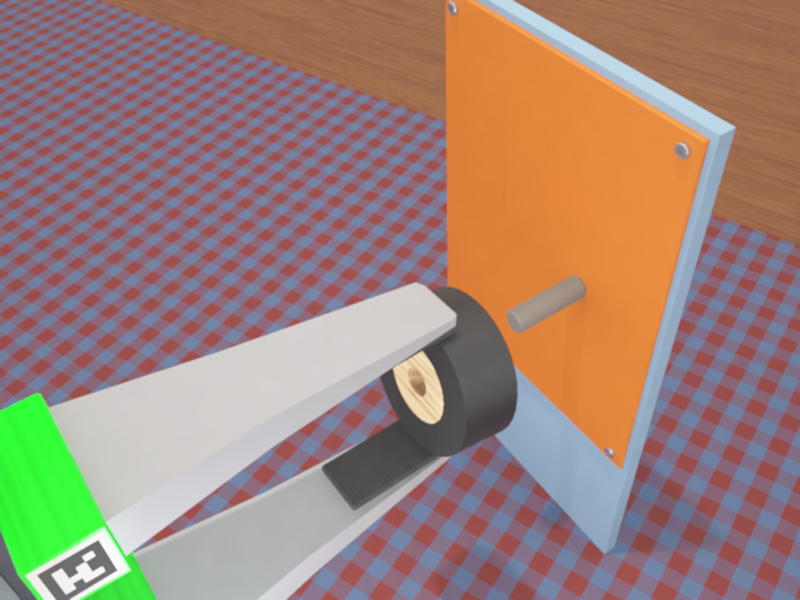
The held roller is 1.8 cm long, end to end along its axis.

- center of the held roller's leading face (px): (468, 359)
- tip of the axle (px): (513, 322)
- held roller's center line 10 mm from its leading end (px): (440, 371)
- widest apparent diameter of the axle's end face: 21 px
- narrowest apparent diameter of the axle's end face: 10 px
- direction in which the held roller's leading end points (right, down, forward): [0.83, -0.31, 0.47]
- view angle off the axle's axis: 63°
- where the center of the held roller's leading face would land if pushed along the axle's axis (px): (543, 316)
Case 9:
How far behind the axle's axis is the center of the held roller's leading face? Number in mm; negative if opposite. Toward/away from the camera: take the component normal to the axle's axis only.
-19
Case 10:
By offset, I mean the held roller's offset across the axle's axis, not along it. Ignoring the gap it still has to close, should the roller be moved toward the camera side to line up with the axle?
No
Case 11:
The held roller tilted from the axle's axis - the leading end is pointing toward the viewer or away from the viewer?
away
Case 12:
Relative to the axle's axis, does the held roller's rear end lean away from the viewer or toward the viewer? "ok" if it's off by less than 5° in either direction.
toward
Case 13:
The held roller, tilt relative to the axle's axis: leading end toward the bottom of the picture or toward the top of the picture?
down
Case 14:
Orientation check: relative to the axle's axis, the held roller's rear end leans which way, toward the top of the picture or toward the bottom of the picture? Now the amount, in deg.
5° up
